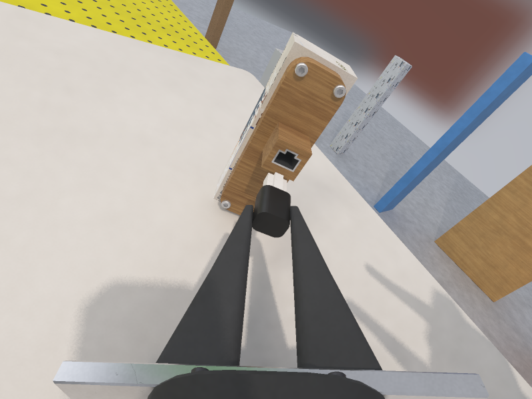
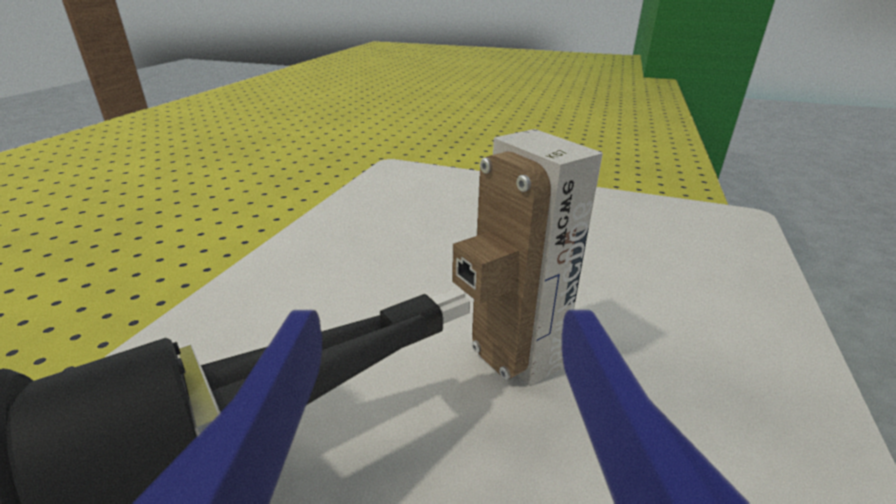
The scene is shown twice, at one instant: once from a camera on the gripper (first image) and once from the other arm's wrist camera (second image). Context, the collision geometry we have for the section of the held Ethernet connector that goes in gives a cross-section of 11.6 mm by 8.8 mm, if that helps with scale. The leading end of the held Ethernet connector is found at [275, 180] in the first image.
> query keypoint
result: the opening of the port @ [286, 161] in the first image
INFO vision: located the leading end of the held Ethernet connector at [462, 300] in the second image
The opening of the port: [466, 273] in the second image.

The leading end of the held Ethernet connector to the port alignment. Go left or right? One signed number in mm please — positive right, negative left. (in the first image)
+6.4
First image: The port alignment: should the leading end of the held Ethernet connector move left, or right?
right
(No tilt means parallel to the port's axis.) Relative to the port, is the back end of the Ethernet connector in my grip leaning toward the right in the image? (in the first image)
No
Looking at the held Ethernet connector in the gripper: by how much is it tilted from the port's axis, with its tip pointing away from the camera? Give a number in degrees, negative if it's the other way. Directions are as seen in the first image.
0
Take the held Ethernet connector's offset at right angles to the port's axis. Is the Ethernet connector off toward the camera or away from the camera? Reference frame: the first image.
away from the camera
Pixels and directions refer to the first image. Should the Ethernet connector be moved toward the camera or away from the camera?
toward the camera
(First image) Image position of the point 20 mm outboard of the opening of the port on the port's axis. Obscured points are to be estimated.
[287, 182]
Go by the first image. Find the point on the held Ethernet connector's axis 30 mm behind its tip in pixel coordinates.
[271, 216]
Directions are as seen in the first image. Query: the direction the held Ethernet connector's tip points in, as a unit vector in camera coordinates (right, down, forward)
[0.09, -0.63, 0.77]
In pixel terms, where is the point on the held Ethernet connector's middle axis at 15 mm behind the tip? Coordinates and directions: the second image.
[433, 312]
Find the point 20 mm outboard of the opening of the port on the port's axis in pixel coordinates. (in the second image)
[427, 288]
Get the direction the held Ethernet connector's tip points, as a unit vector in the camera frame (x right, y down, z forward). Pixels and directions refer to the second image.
[0.85, -0.29, 0.43]
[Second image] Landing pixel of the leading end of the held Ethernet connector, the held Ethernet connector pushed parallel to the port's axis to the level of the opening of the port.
[465, 299]
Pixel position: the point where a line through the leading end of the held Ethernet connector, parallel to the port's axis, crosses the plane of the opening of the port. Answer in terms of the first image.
[275, 179]
